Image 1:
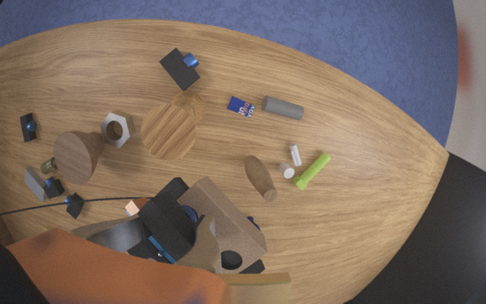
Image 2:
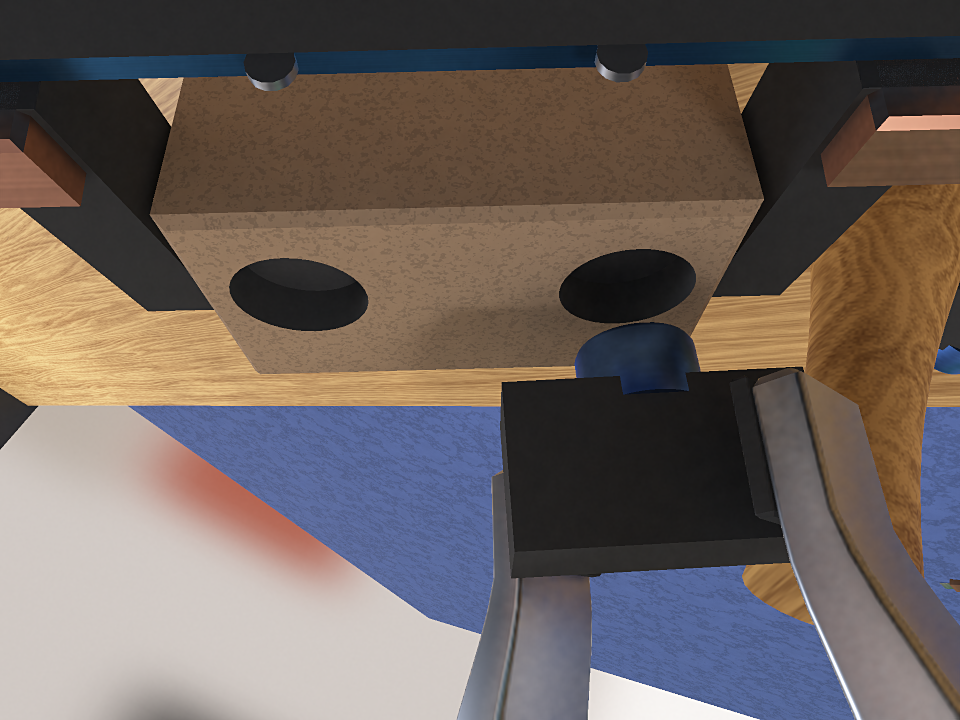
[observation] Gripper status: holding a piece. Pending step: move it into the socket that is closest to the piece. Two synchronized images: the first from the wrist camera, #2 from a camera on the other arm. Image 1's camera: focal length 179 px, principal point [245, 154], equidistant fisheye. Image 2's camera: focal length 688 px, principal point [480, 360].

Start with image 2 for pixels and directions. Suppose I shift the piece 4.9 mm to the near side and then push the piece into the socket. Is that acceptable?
Not yet. Tilt the piece's back end 2 deg left, pivoting on its tip. Then make that move, and push it straight in.
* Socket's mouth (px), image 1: [185, 217]
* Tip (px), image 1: [185, 217]
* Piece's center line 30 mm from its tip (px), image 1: [167, 232]
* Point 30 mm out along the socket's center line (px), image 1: [171, 232]
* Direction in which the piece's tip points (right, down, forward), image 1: [0.05, 0.00, 1.00]
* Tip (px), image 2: [632, 352]
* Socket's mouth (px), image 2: [626, 289]
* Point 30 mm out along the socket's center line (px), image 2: [652, 470]
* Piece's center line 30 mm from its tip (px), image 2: [667, 539]
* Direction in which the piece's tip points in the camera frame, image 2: [-0.05, -0.87, 0.48]
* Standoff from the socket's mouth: 8.7 mm
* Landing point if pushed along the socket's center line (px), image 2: [626, 305]
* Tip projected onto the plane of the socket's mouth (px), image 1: [189, 213]
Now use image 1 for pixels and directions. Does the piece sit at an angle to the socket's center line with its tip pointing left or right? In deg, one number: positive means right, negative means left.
+2
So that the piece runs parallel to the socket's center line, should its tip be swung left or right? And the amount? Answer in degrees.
Left, 2 deg
